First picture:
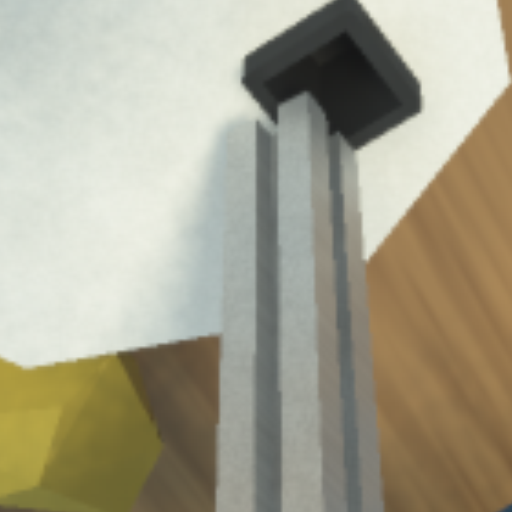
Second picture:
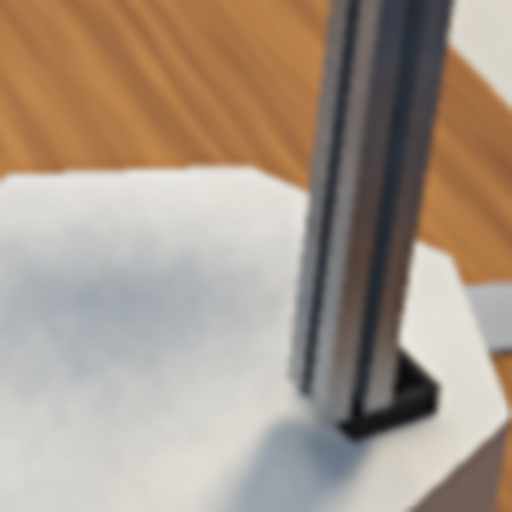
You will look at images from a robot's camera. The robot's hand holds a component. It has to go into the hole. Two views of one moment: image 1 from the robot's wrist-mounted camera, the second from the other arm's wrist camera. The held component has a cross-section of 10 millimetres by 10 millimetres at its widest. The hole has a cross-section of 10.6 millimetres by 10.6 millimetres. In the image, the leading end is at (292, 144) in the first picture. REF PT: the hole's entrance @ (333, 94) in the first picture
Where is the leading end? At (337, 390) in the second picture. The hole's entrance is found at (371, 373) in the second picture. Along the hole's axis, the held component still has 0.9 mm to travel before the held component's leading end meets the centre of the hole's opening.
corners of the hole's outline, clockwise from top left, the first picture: (262, 83), (346, 30), (403, 105), (320, 154)
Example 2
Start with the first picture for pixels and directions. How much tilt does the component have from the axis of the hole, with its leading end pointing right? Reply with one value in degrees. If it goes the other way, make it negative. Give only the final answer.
-1.4
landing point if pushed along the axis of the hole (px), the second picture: (337, 396)
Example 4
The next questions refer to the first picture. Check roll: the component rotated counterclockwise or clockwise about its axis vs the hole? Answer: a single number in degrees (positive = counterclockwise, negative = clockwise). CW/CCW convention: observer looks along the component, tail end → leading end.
-3.2
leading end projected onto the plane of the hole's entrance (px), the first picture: (292, 140)
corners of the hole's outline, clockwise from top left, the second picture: (316, 362), (382, 341), (426, 384), (359, 406)
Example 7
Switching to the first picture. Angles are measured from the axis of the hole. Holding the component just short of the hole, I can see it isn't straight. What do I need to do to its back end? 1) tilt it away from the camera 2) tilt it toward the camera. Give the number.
2
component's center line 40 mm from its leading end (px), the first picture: (299, 426)
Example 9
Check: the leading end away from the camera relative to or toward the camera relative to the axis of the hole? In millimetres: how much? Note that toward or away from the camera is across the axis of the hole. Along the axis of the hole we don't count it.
away, 6 mm
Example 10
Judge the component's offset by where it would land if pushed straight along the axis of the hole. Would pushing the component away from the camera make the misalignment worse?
Yes
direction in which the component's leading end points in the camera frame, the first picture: [-0.04, -0.68, 0.74]
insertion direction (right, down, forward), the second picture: [-0.02, 0.80, 0.60]
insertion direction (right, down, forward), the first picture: [-0.01, -0.59, 0.81]
